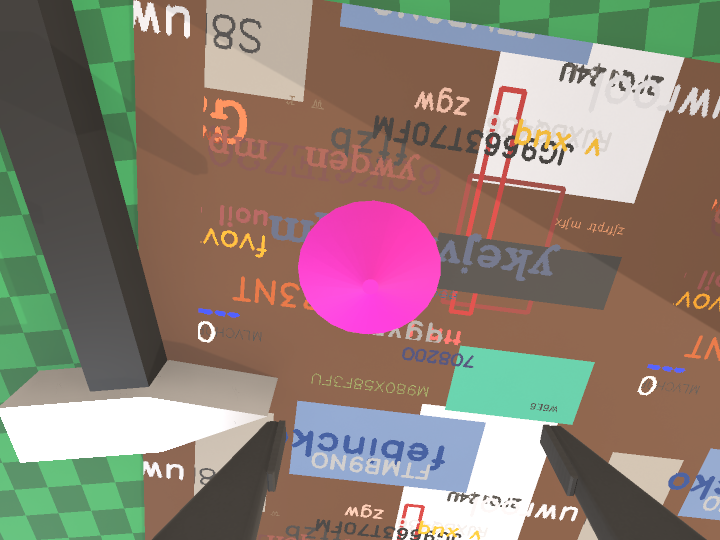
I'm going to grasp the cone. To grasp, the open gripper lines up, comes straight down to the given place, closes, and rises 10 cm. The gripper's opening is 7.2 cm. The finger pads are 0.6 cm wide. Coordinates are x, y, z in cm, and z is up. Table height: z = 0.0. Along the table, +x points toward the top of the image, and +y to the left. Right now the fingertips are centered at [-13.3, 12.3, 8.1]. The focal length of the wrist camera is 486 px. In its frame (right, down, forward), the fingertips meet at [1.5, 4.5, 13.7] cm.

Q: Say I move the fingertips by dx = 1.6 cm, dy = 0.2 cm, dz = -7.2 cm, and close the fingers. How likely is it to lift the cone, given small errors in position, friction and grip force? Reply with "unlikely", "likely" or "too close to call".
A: unlikely

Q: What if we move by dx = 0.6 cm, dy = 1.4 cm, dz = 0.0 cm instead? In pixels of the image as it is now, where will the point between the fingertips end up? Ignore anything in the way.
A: [364, 412]

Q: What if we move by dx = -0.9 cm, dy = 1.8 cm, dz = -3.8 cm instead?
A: [350, 381]

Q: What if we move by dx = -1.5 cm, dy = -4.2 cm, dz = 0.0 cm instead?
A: [553, 472]

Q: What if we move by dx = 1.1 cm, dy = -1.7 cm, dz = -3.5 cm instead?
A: [453, 336]

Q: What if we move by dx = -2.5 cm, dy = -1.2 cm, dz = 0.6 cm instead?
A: [453, 515]

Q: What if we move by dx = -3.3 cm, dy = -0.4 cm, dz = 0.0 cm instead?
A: [423, 519]
